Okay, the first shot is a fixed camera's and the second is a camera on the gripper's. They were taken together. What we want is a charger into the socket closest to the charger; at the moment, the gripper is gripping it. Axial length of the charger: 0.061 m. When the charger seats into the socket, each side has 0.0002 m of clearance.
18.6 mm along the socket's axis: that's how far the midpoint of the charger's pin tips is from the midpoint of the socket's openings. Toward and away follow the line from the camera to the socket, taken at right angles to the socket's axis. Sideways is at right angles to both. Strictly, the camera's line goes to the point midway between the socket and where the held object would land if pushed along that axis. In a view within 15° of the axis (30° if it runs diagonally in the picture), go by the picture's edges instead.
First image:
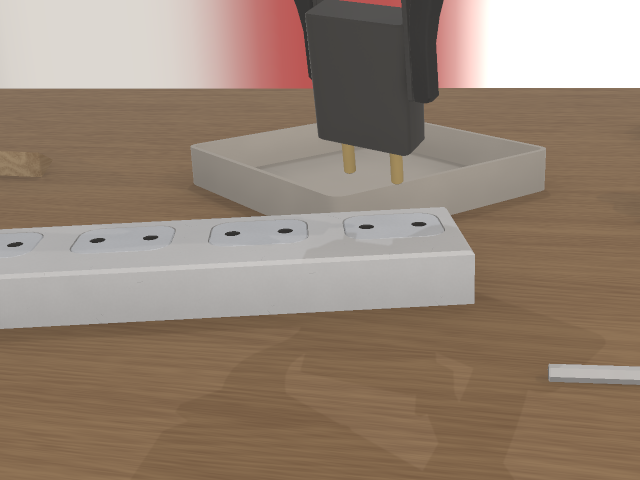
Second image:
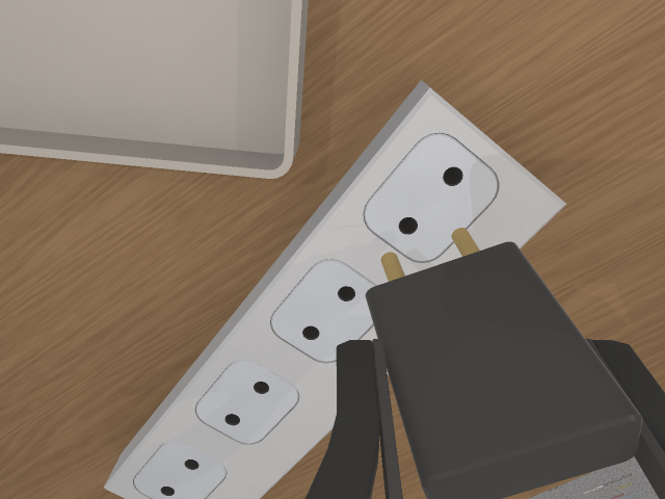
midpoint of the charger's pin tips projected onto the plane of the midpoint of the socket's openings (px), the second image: (414, 218)

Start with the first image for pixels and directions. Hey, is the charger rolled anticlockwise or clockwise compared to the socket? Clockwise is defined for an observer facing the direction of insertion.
clockwise
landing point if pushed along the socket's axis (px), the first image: (374, 226)

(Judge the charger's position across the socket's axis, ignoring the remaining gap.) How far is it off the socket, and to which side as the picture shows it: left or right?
6.5 mm to the left

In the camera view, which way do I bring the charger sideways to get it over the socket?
To the right

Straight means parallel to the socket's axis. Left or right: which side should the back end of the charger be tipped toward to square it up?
Right

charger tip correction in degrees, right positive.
-2.1
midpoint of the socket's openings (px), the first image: (392, 225)
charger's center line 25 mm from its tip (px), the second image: (457, 314)
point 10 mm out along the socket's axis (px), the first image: (392, 198)

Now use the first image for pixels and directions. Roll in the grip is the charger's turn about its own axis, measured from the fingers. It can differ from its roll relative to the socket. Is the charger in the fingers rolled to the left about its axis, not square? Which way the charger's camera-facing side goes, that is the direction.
no

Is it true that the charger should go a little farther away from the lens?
Yes

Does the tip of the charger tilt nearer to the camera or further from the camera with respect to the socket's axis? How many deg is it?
16.4° further

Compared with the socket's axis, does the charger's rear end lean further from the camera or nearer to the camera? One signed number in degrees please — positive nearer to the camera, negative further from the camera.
16.4
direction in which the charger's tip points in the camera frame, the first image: [0.09, 0.82, 0.57]
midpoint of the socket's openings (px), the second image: (430, 201)
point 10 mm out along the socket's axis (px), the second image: (435, 214)
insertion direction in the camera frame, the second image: [0.03, -0.43, 0.90]
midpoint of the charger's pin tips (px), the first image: (373, 176)
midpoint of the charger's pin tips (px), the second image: (423, 245)
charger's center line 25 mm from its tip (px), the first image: (369, 113)

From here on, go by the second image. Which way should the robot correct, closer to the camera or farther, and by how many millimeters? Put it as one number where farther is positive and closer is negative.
-3.3 mm

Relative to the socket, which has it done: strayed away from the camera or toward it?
away

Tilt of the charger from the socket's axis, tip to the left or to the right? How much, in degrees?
4.5° left
